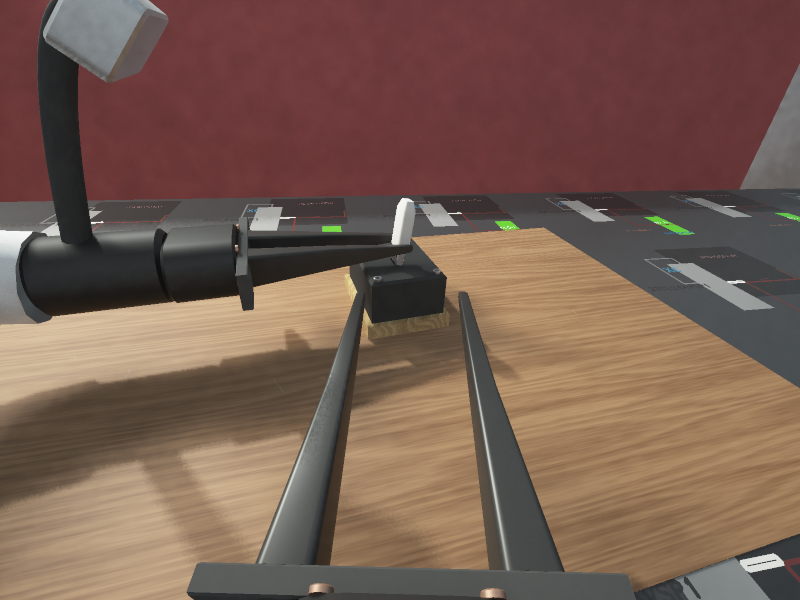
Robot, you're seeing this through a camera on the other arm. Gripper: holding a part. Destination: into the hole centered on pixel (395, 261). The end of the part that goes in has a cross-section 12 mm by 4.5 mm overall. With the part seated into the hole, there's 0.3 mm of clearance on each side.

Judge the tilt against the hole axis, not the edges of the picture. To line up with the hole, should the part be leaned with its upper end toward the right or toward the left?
Its upper end should be leaned toward the left.
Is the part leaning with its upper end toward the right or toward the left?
Its upper end is leaning toward the right.
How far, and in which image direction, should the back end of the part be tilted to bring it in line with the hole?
8° to the left
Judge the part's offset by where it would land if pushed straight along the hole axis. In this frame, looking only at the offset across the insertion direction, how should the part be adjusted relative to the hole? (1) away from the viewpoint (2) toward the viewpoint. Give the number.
1
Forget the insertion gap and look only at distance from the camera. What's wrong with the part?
Too close to the camera.
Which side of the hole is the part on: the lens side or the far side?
the lens side
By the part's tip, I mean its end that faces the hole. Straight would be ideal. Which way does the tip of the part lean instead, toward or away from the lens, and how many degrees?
Toward the lens, 7°
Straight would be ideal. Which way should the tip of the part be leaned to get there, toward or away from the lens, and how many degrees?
Away from the lens, 7°
